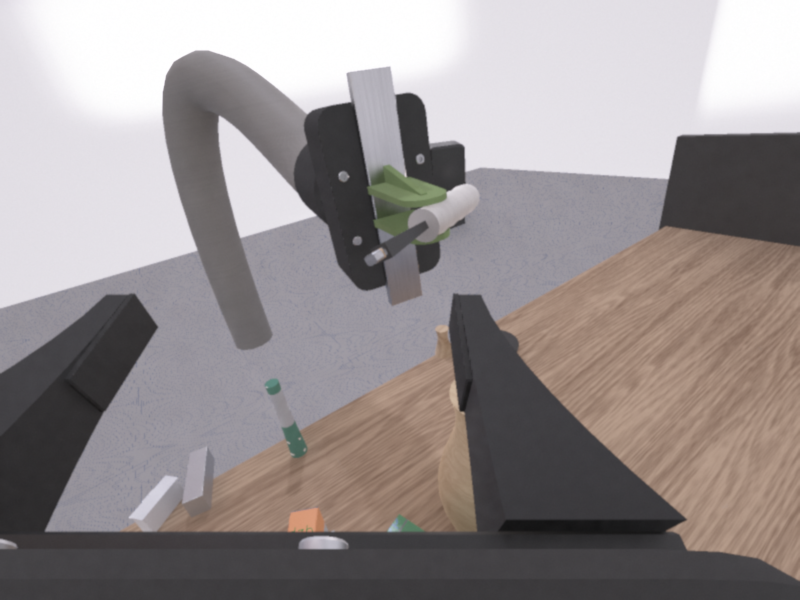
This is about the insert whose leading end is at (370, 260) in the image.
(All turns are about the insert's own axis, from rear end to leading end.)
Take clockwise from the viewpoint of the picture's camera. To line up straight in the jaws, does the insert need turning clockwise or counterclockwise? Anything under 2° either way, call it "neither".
clockwise
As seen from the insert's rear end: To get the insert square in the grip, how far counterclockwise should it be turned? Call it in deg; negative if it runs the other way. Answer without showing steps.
25
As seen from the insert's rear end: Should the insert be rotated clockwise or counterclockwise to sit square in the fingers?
counterclockwise
